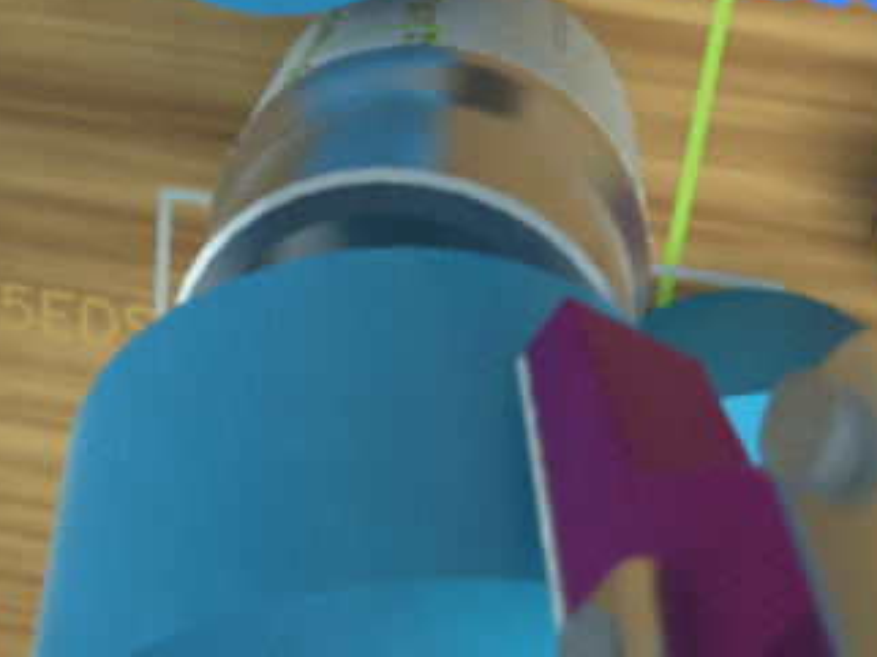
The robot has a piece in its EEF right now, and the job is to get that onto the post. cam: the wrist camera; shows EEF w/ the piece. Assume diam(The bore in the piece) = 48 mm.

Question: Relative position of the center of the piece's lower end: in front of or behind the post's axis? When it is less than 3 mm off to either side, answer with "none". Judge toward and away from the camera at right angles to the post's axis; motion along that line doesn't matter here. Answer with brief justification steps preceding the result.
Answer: Leading end at (379, 464), post at (398, 390)
Gap along the axis ≈ 17.2 mm
Pushed straight on, it lands at (403, 346)
Its miss has a component of 44.1 px toward the viewer
Scale that way ≈ 8.63 px/mm
Offset = 44.1 / 8.63 = 5.1 mm
Answer: In front
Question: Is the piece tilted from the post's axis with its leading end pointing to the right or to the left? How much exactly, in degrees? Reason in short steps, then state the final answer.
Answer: Leading end at (379, 464)
10 mm back along its center line: (387, 576)
If it were straight, that would be at (360, 552)
The difference has a component of 31.5 px to the right
At about 13.07 px/mm, that's 31.5 / 13.07 = 2.4 mm
Its back end leans asin(2.4 / 10) = 14° that way, so its leading end points to the left
Answer: 14° left
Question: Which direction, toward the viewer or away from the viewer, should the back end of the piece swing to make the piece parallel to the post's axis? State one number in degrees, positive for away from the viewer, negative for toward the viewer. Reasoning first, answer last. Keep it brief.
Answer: If it were straight, the piece would be seen about 40° from end-on
It's seen about 54° from end-on
Its back end leans 54 - 40 = 14° away from the viewer, so its leading end points toward the viewer
Answer: -14
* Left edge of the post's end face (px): (176, 339)
